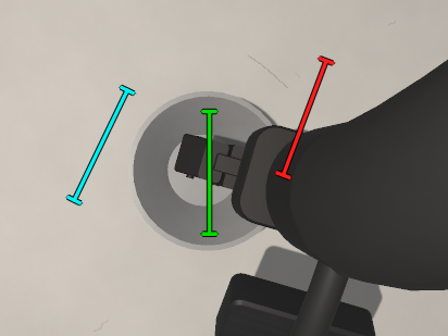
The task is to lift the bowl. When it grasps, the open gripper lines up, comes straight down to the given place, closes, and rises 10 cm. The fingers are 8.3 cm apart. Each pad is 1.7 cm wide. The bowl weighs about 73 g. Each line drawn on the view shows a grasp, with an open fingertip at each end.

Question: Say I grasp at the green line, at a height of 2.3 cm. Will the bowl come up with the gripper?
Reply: No
